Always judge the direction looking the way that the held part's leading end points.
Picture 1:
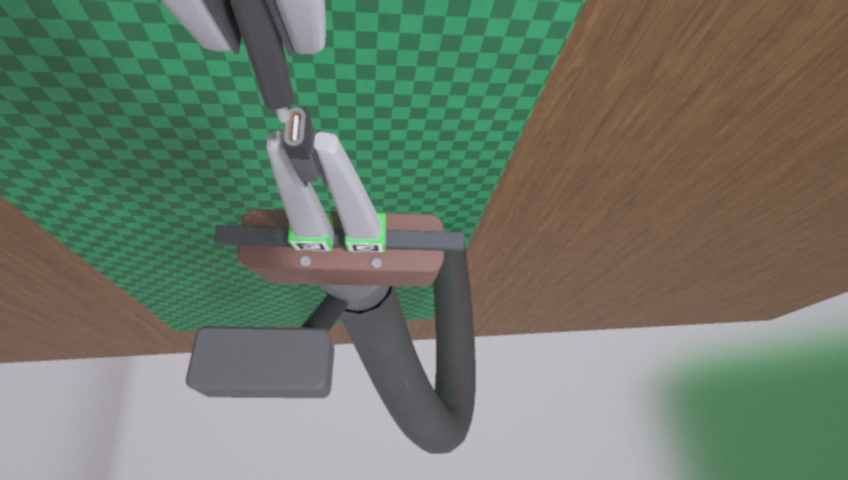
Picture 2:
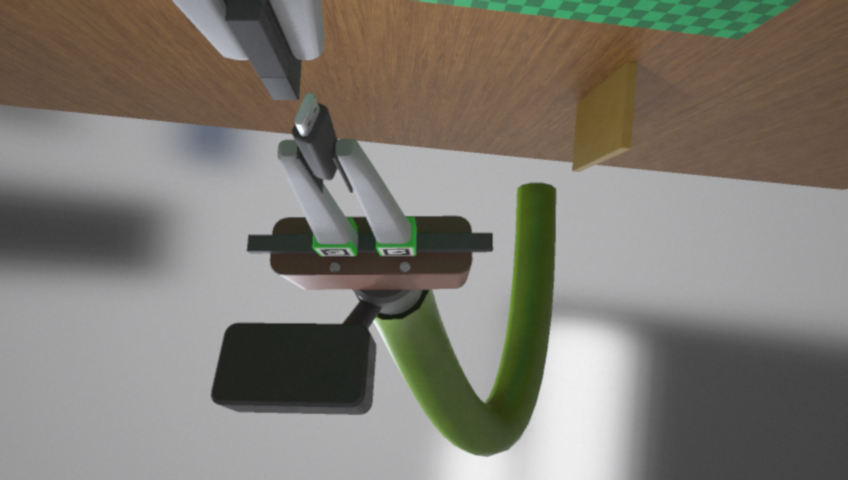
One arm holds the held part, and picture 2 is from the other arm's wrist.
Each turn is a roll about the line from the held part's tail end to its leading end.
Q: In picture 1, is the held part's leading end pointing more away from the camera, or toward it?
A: away
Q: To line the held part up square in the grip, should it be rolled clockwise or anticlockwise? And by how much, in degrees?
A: clockwise, 21°
